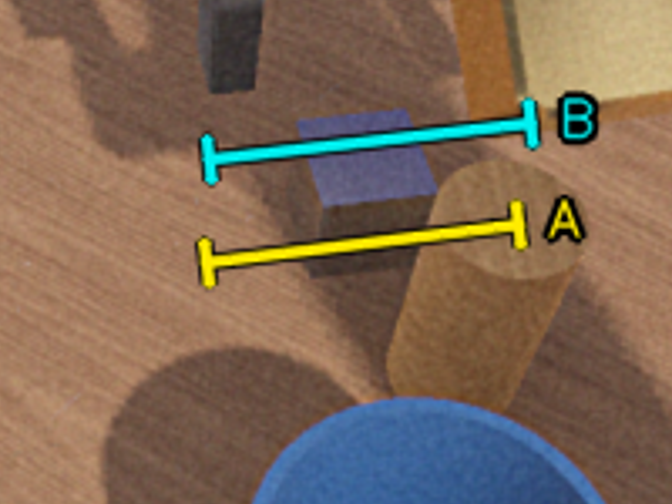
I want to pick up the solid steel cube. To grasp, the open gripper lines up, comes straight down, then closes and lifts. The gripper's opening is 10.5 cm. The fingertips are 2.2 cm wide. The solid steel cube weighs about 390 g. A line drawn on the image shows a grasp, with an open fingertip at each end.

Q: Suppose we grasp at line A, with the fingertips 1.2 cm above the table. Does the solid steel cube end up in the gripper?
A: Yes
